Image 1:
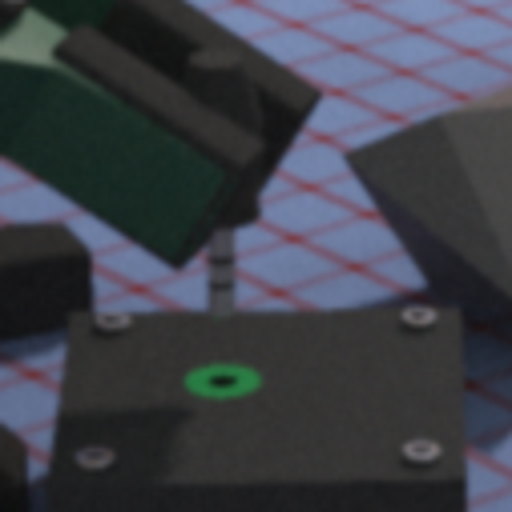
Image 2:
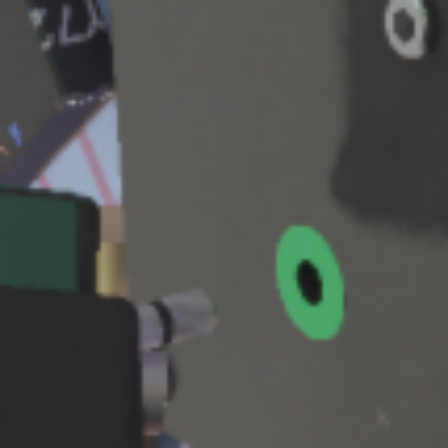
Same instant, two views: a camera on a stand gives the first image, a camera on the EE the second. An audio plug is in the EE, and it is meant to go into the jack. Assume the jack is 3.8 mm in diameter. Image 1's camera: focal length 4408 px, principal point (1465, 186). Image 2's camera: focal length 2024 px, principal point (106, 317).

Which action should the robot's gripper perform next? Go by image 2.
It's lined up and straight, so guide it straight in.
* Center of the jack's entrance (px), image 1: (222, 381)
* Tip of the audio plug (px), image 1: (222, 314)
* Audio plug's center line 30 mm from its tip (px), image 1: (217, 98)
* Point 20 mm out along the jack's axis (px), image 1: (219, 240)
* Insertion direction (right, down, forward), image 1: [-0.09, 0.92, 0.38]
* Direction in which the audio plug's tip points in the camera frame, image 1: [-0.09, 0.92, 0.39]
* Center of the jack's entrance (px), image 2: (309, 282)
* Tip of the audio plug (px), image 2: (208, 309)
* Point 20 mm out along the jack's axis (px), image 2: (91, 341)
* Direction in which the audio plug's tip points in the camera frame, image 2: [0.87, -0.23, 0.44]
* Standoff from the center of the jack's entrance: 9.5 mm
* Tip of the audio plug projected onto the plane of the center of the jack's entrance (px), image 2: (309, 282)
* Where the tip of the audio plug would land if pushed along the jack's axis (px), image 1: (223, 381)
